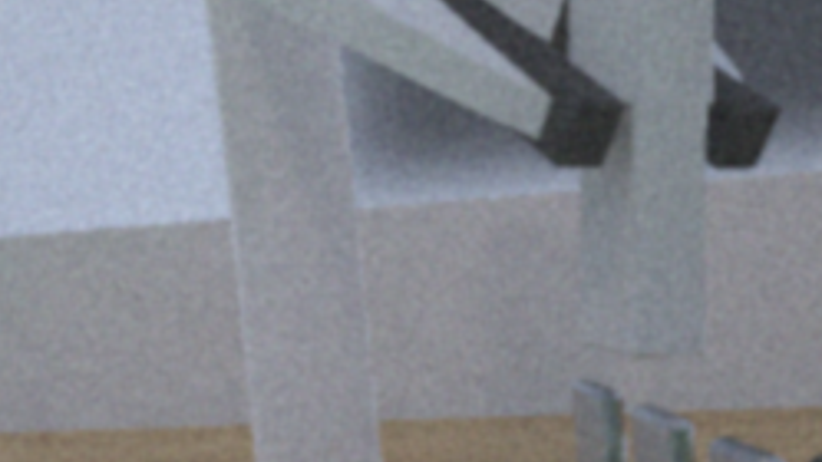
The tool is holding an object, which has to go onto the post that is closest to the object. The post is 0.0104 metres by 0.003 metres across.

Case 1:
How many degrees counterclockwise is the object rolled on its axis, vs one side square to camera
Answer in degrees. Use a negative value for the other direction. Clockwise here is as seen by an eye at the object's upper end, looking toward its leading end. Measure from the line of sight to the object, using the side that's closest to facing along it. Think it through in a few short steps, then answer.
Across its leading end, its midline runs from [603, 349] to [673, 348]
Square to the camera, that would run from [601, 348] to [676, 349]
So it's rolled about 22° counterclockwise
So: 22

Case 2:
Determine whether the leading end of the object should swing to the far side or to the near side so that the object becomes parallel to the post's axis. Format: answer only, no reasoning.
far side

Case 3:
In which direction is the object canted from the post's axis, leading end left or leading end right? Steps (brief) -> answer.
Leading end at [638, 349]
30 mm back along its center line: [639, 55]
If it were straight, that would be at [618, 55]
The difference has a component of 21.2 px right
At about 10.31 px/mm, that's 21.2 / 10.31 = 2.1 mm
Its upper end leans asin(2.1 / 30) = 4° that way, so its leading end points left
So: left

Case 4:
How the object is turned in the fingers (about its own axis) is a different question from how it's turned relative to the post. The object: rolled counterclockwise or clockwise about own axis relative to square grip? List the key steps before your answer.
Across its leading end, its midline runs from [603, 349] to [673, 348]
Square in the fingers, that would run from [609, 351] to [667, 347]
So it's rolled about 18° clockwise
So: clockwise

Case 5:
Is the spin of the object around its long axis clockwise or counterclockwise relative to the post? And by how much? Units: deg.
0 deg

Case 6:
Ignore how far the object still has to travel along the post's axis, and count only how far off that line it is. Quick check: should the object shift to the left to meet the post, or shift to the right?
It should shift to the right.

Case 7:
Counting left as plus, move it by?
-1.7 mm

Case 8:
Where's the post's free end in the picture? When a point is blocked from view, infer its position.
[660, 411]

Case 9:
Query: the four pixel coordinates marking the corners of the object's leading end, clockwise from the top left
[578, 342], [644, 340], [706, 356], [632, 358]

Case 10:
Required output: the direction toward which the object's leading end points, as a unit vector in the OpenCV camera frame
[0.01, 1.00, 0.05]

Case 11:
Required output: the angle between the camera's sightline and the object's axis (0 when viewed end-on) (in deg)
84 deg

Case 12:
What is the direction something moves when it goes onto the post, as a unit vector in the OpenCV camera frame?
[0.09, 0.99, 0.07]

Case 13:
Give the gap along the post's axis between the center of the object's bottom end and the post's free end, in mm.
6.1 mm

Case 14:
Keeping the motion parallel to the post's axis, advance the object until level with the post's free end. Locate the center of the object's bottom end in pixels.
[642, 407]

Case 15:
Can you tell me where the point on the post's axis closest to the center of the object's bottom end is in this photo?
[656, 352]
